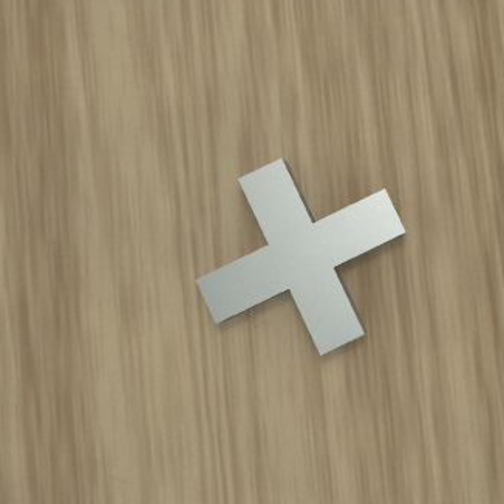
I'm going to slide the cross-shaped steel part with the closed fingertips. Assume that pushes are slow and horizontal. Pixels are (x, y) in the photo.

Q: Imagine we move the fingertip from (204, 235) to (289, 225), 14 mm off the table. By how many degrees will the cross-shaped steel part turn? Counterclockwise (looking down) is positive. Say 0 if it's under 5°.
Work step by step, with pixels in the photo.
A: In the photo, it goes mostly right.
The center of mass is at (303, 256).
The push's line passes above the center of mass.
Pushing right, above the center of mass, turns it clockwise.
Answer: -27
